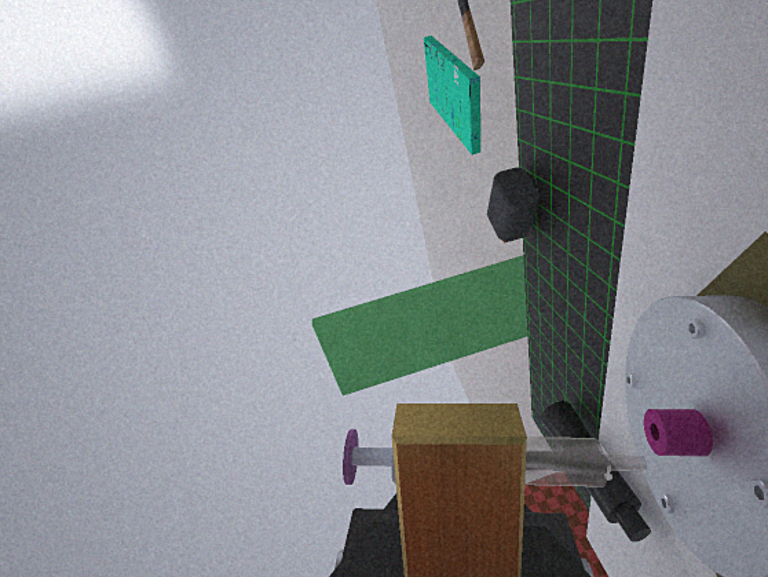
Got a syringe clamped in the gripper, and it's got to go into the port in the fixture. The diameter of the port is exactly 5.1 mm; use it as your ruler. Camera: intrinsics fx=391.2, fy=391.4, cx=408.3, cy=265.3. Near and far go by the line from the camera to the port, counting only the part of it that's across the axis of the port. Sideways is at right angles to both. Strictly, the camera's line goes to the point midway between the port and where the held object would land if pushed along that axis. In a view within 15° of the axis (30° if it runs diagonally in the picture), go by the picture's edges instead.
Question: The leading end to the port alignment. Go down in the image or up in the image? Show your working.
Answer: Leading end at [643, 462], port at [654, 431]
Gap along the axis ≈ 6.4 mm
Pushed straight in, it lands at [666, 463]
Its miss has a component of 32.2 px down in the image
Scale that way ≈ 3.71 px/mm
Offset = 32.2 / 3.71 = 8.7 mm
Answer: Up

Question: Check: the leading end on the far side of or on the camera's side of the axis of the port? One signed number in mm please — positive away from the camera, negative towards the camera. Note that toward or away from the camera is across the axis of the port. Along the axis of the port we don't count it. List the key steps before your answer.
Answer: Leading end at [643, 462], port at [654, 431]
Gap along the axis ≈ 6.4 mm
Pushed straight in, it lands at [666, 463]
Its miss has a component of 4.4 px towards the camera
Scale that way ≈ 1.62 px/mm
Offset = 4.4 / 1.62 = 2.7 mm
Answer: -2.7
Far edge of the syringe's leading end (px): [640, 462]
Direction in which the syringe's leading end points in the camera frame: [1.00, -0.01, -0.07]
